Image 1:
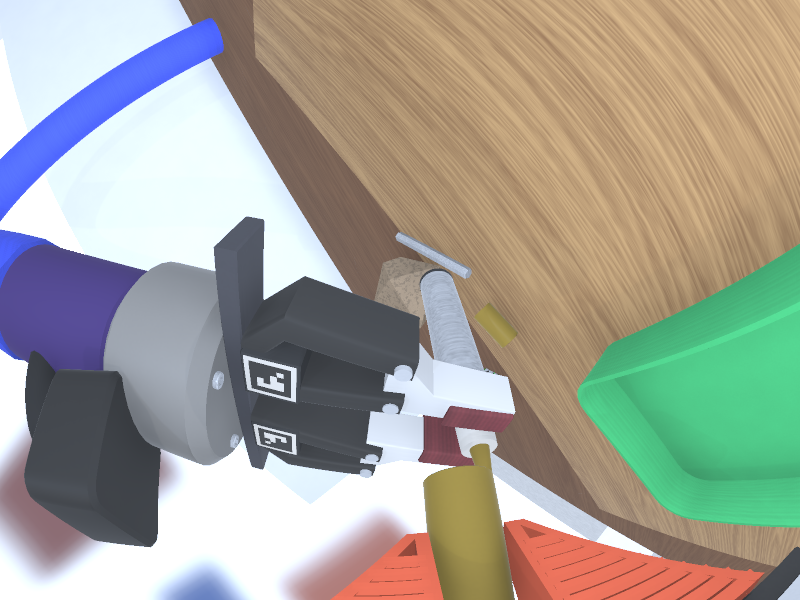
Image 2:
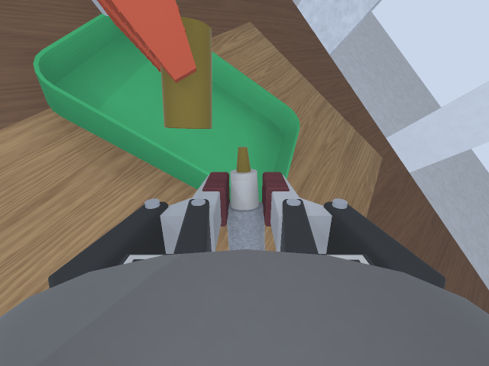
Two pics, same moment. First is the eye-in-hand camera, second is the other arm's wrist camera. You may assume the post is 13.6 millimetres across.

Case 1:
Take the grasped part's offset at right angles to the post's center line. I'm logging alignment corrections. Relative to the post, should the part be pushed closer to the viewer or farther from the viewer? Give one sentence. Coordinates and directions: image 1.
It should be pushed farther from the viewer.
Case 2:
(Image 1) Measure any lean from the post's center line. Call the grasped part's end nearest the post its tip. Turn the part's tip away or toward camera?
away
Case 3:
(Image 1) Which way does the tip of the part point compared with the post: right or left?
Right
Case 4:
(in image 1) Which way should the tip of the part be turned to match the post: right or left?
Left
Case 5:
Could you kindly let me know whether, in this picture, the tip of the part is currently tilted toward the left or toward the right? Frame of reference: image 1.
The tip is tilted toward the right.
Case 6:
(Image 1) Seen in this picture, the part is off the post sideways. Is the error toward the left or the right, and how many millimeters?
Toward the left, 7.5 mm
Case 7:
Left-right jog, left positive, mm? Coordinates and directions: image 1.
-7.5 mm
